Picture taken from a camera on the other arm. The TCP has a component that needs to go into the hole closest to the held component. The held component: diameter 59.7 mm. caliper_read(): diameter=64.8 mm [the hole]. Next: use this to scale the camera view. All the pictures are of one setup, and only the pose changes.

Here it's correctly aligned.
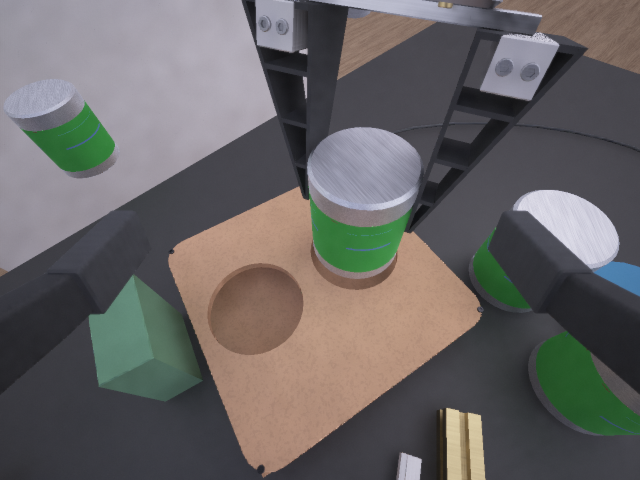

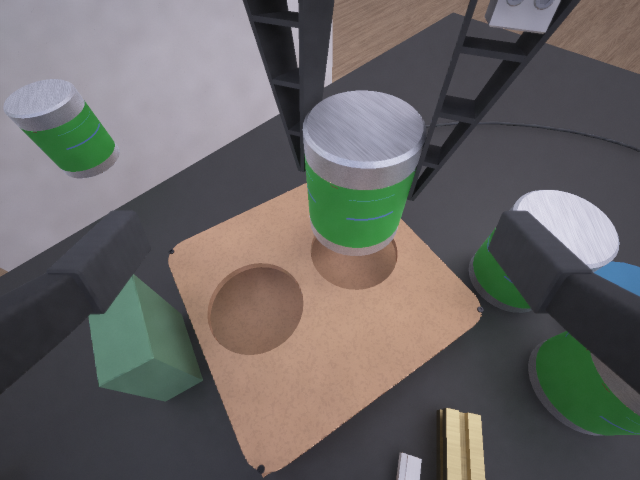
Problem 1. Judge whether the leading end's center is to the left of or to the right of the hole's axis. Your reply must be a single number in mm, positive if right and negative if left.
-2.7

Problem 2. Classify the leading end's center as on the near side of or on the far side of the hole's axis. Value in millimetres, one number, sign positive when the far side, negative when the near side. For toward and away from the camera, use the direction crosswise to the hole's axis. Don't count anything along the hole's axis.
7.0

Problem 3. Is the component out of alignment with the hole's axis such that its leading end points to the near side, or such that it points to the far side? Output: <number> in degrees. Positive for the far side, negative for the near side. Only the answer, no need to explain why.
-1

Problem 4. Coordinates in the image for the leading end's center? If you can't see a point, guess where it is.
[353, 220]

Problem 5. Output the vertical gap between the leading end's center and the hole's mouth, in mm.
26.8

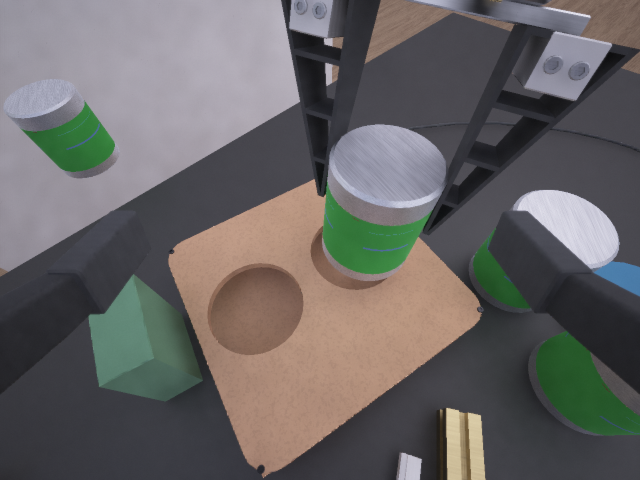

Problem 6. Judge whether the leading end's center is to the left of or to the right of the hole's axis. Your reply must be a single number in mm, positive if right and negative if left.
6.7

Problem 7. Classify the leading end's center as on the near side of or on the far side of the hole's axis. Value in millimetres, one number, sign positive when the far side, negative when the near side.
-2.6

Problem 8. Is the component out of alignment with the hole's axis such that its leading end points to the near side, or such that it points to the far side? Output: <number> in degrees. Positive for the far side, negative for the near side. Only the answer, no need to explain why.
-2

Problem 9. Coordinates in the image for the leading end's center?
[364, 244]

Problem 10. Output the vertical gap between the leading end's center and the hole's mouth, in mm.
13.9

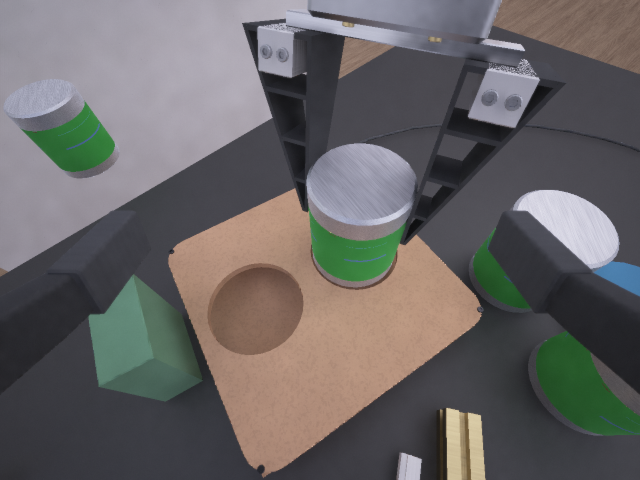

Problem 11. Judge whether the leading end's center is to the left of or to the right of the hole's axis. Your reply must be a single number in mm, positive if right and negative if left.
-0.7

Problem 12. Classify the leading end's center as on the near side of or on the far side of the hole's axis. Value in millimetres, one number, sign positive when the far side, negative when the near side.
-1.8

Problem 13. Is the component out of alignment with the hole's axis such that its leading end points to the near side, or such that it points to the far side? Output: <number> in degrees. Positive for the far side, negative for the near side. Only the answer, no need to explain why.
0

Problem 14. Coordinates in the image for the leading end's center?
[352, 251]

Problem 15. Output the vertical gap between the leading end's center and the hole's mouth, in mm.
0.2

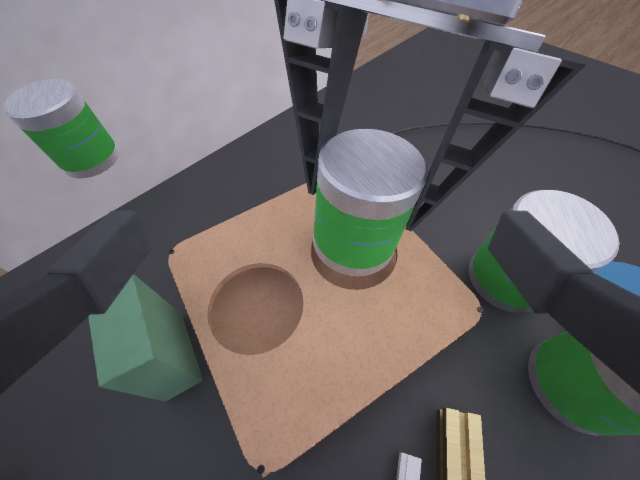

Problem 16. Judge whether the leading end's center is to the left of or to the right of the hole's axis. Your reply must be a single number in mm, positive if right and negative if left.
-1.2

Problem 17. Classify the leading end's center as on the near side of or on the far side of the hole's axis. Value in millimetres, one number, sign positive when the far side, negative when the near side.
3.3

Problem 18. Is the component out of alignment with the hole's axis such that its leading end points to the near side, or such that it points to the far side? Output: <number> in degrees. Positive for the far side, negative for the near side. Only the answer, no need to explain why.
-4

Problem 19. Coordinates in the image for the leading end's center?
[353, 242]

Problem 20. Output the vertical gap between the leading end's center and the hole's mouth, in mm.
4.8

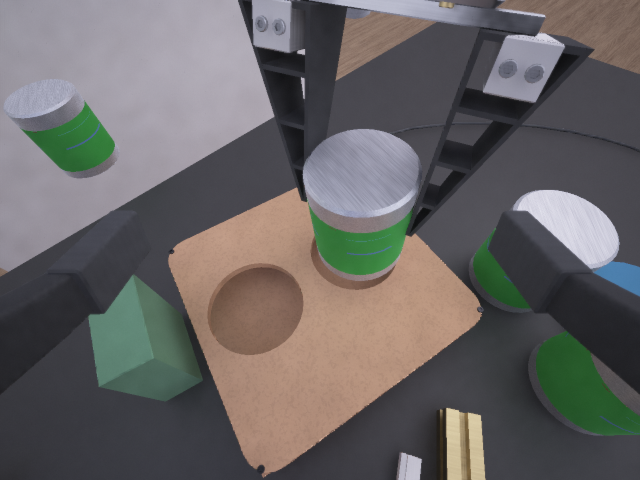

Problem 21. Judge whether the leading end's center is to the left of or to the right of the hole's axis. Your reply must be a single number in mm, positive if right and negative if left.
3.1

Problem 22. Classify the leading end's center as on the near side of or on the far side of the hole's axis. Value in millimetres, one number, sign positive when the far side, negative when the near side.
-1.0

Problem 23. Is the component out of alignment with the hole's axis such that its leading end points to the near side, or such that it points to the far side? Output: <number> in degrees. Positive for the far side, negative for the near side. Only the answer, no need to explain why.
3

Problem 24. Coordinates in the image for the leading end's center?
[359, 243]

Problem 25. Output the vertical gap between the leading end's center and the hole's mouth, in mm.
11.2

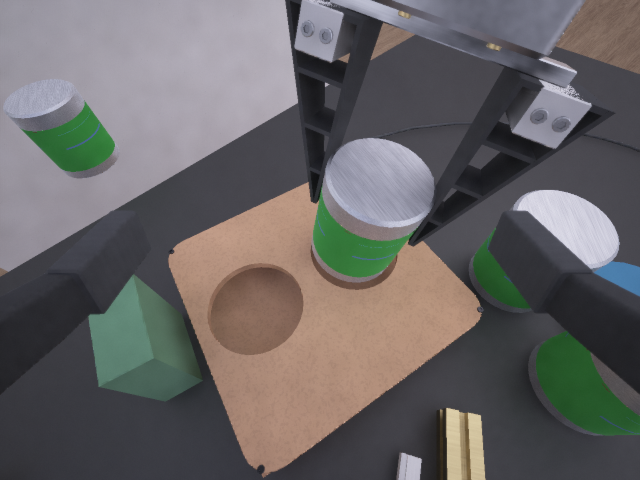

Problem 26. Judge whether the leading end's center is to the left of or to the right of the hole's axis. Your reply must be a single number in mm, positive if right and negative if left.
-2.1

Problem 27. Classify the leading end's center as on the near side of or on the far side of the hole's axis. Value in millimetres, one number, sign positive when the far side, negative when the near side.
0.6

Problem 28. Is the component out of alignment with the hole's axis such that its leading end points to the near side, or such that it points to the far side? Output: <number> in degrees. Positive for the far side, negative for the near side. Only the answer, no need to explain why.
2

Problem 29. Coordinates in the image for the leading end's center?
[351, 245]

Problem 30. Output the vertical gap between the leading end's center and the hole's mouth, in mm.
4.6

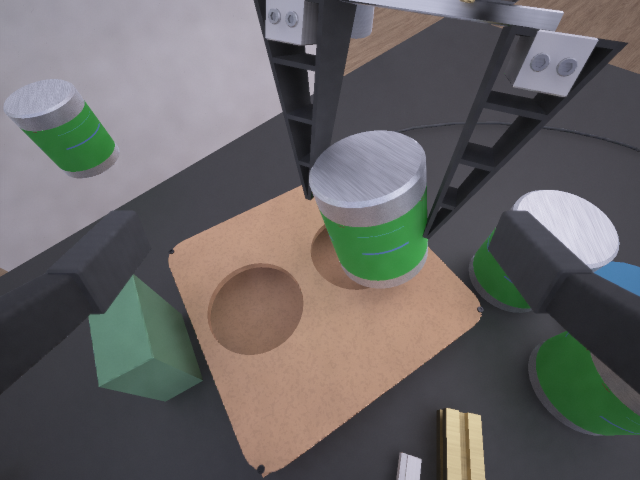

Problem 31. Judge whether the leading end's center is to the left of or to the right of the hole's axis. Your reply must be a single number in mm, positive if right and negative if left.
20.1

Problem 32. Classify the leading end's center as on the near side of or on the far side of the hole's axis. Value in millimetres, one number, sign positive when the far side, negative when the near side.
-5.5

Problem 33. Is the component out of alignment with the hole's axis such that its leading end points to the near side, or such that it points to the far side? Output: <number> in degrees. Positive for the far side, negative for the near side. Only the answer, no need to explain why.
-3

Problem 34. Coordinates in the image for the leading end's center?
[382, 252]

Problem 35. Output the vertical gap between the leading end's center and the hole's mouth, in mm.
13.6
